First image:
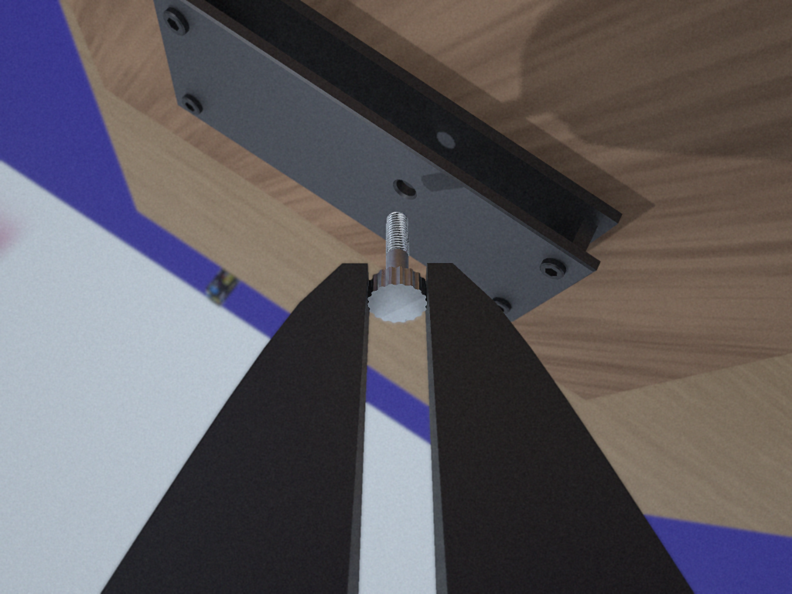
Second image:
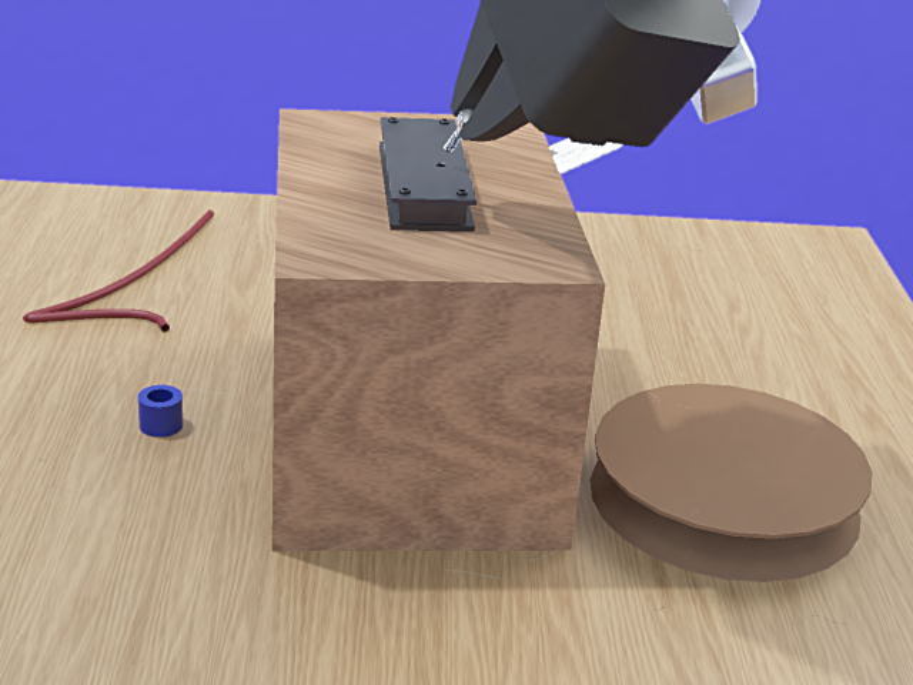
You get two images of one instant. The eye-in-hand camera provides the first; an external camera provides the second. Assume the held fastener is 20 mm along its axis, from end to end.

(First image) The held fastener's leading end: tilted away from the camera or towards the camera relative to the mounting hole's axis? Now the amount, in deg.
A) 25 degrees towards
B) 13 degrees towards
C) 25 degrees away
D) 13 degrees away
C
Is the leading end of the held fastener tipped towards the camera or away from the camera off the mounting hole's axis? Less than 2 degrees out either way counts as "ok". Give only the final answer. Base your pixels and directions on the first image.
Away
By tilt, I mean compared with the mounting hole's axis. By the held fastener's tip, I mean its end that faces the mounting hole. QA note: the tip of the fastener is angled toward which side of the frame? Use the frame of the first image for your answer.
Left
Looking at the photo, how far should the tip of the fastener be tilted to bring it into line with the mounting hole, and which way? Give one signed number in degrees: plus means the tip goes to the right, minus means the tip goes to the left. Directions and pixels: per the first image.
21°
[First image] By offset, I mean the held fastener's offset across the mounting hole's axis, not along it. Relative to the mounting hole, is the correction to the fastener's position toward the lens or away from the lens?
Away from the lens
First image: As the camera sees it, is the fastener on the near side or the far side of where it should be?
the near side
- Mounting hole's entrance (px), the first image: (404, 189)
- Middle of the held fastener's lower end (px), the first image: (397, 219)
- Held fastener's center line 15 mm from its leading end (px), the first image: (397, 279)
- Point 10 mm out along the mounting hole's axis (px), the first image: (378, 227)
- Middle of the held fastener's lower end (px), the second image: (448, 149)
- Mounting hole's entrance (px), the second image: (440, 164)
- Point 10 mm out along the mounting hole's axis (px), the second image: (442, 142)
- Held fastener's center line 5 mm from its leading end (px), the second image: (453, 141)
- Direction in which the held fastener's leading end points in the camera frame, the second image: [-0.46, 0.55, 0.69]
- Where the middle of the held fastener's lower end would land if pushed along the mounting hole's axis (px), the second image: (447, 166)
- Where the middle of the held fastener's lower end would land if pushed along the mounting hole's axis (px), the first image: (417, 189)
